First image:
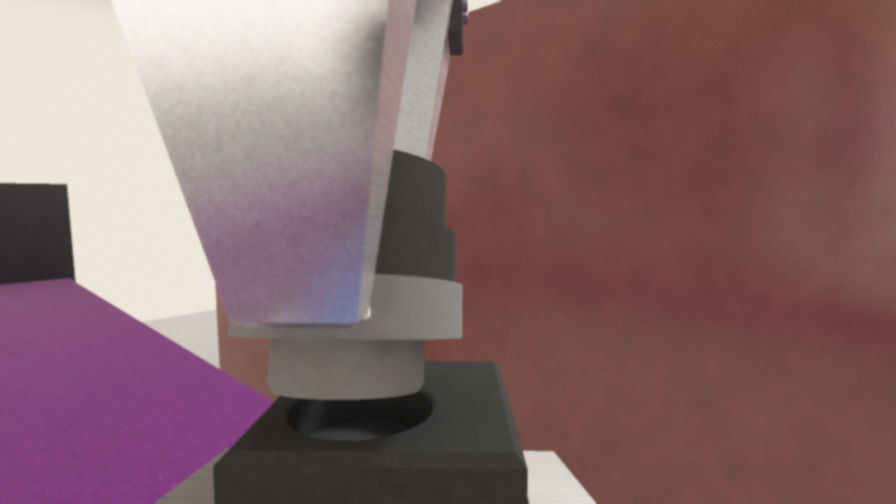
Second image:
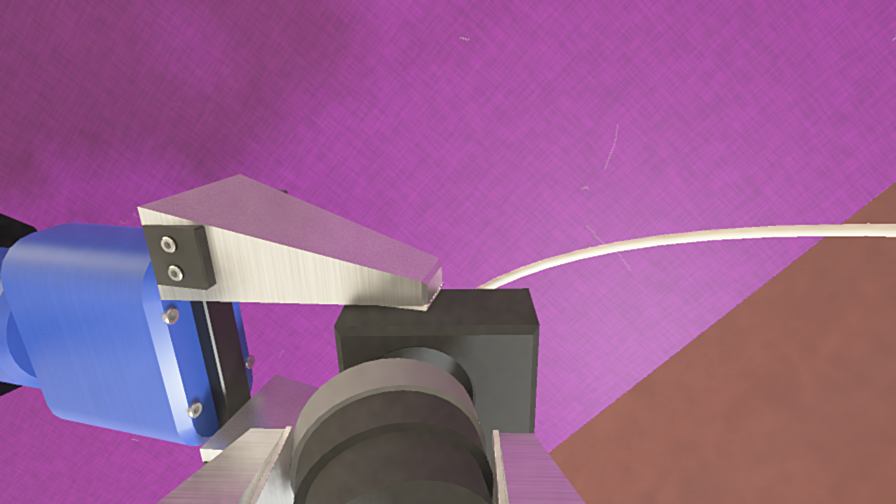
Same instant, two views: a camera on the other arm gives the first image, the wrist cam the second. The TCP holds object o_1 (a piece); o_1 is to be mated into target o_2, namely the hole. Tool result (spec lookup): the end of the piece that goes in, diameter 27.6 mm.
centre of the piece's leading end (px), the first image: [347, 388]
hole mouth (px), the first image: [361, 405]
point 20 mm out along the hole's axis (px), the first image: [359, 305]
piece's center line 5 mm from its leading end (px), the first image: [348, 360]
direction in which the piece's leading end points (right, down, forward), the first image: [-0.01, 0.99, -0.15]
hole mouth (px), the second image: [418, 396]
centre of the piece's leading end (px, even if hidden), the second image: [384, 409]
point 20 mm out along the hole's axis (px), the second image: [410, 453]
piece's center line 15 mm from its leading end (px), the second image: [390, 453]
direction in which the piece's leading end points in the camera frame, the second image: [-0.21, -0.35, 0.91]
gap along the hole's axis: 0.63 cm
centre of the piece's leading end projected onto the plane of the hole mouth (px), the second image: [387, 393]
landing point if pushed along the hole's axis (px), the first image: [348, 422]

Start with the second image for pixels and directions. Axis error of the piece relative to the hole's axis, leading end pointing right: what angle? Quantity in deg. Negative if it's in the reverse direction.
-13

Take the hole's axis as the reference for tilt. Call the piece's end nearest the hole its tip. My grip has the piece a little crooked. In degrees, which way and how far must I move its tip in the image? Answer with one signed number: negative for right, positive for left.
-13°

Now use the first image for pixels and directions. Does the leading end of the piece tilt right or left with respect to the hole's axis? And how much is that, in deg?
3° left

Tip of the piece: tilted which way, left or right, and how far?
3° to the left
